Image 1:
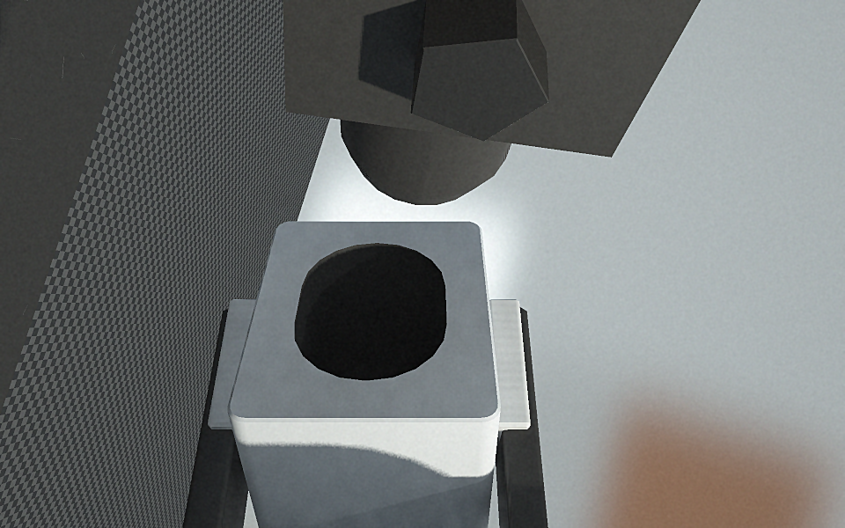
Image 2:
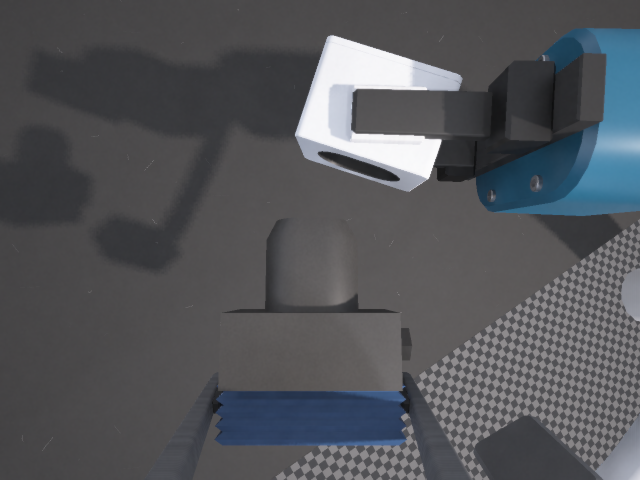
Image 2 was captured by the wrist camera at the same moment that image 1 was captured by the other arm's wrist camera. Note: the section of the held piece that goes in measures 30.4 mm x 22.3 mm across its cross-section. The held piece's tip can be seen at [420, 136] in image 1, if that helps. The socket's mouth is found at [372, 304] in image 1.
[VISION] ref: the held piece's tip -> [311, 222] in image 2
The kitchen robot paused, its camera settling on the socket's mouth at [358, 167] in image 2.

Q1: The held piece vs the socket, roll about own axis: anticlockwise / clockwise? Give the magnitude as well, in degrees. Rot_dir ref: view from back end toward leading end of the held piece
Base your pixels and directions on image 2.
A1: 2° clockwise
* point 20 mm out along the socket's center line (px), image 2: [340, 220]
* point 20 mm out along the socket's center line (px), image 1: [365, 194]
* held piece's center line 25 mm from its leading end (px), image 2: [311, 297]
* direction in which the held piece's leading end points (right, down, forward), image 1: [-0.14, 0.52, 0.84]
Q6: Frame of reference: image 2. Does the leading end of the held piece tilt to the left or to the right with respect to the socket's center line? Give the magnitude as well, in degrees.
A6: 18° left
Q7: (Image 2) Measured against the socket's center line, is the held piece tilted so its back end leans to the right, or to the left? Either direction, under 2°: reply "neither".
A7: right
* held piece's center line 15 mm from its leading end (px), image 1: [437, 54]
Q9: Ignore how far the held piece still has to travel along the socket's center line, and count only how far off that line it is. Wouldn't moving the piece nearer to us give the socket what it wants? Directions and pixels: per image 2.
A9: No
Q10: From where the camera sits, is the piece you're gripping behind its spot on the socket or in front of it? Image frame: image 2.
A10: In front
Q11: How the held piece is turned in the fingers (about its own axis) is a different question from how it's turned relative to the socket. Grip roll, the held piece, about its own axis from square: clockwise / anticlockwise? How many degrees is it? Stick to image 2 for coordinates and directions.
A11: 0°
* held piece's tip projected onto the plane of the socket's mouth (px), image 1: [420, 267]
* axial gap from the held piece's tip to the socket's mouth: 24 mm
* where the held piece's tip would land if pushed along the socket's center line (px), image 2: [334, 154]
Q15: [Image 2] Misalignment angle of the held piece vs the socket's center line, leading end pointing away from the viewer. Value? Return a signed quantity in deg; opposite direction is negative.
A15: 10
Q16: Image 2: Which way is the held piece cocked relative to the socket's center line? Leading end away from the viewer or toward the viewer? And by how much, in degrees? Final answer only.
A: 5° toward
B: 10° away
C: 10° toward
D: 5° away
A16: B
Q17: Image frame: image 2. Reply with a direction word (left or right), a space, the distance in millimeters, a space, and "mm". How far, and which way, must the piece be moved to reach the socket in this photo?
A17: right 9 mm
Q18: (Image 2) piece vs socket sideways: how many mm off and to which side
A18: 9 mm, left
